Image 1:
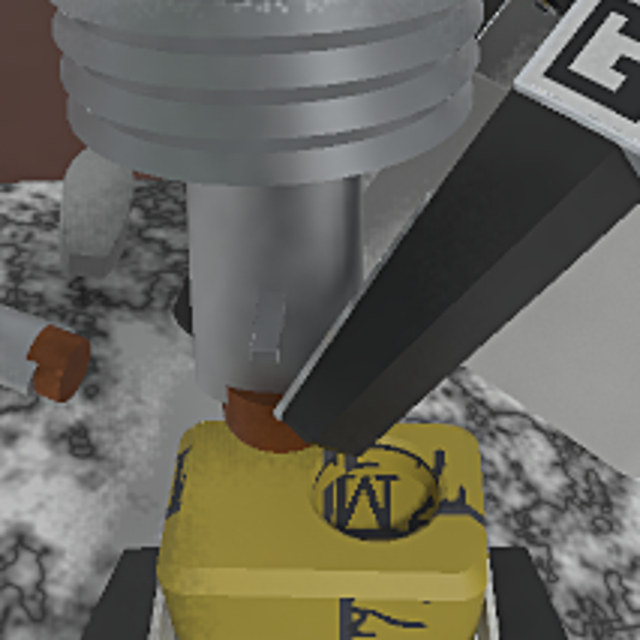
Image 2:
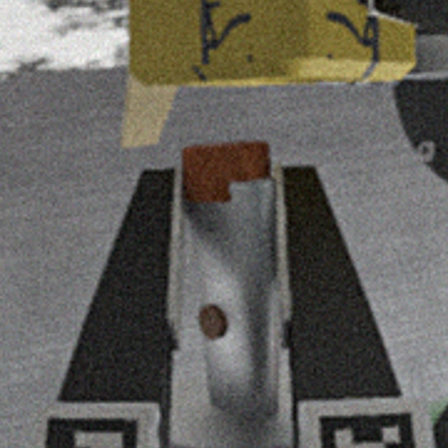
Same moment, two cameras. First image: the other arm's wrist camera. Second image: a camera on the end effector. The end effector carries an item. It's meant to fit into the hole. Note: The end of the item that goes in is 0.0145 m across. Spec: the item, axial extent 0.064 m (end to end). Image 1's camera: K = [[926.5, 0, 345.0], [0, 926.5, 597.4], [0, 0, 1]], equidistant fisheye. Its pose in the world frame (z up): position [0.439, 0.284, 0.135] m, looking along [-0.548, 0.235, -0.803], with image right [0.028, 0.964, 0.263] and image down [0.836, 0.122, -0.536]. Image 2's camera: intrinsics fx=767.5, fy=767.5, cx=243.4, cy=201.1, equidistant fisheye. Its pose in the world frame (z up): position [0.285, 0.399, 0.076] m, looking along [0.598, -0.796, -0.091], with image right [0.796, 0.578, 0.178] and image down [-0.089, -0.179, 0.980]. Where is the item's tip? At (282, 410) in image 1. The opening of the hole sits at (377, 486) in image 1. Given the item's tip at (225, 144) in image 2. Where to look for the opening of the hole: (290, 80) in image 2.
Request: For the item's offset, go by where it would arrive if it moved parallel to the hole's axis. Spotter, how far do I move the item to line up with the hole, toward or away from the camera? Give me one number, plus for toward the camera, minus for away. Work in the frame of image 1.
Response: +4.2 mm
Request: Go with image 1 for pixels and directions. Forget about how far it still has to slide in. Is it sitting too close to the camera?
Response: No
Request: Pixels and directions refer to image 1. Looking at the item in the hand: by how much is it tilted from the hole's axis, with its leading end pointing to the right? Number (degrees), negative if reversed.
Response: -1
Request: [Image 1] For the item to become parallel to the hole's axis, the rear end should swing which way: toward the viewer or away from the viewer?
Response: Away
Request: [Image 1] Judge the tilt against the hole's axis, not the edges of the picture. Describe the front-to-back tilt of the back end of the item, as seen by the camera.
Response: Leaning toward the camera
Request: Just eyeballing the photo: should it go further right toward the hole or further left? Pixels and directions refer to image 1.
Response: It should go further right.
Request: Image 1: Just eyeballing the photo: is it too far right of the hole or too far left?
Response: It's too far left.
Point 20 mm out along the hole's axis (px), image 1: (381, 372)
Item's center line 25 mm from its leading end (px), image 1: (275, 250)
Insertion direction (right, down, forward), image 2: [-0.02, -0.99, -0.13]
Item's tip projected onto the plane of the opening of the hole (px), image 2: (223, 83)
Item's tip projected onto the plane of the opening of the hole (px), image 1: (286, 463)
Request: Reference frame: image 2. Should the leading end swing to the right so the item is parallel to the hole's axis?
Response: Yes
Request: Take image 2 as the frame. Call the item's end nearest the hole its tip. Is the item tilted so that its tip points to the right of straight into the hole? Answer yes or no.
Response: no
